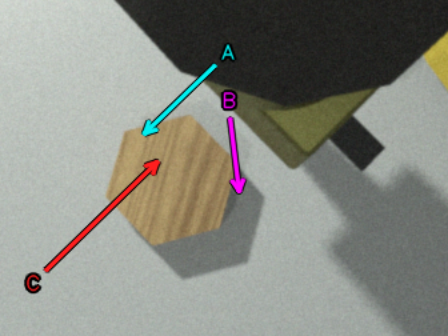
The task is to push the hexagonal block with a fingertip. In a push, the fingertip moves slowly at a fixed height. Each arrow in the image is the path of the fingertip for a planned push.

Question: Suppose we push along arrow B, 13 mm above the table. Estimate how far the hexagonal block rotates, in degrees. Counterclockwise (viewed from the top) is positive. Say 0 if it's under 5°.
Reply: -24
